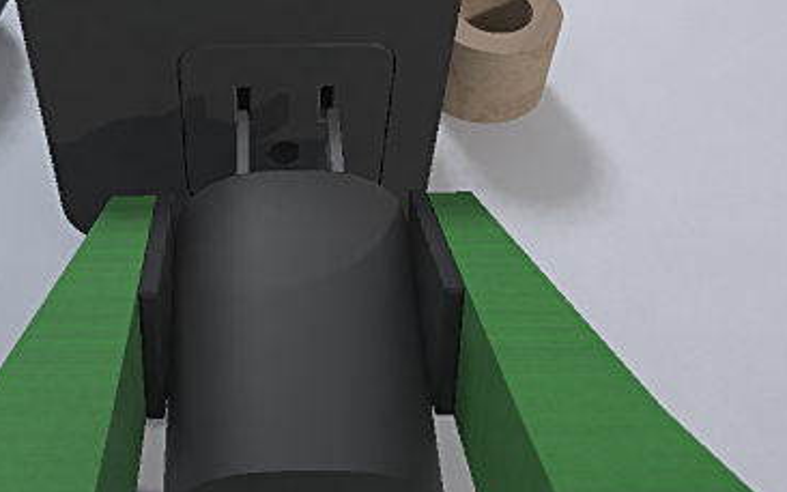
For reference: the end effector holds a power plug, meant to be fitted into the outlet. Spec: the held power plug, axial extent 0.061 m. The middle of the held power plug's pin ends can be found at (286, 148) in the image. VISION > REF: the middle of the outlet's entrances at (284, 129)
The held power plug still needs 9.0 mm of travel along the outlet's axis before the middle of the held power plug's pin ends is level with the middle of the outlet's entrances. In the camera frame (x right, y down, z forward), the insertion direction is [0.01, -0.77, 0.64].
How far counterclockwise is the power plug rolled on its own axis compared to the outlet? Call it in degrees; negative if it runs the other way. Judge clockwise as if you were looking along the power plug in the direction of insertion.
0.0

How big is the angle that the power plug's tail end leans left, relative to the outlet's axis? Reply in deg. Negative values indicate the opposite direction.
-0.3

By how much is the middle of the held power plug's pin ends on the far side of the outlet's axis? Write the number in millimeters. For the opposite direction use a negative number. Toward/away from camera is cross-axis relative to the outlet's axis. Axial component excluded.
-4.9

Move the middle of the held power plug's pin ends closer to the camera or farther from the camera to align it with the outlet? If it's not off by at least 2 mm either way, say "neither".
Farther
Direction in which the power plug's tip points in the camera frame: [0.00, -0.77, 0.64]
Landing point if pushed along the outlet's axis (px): (284, 106)
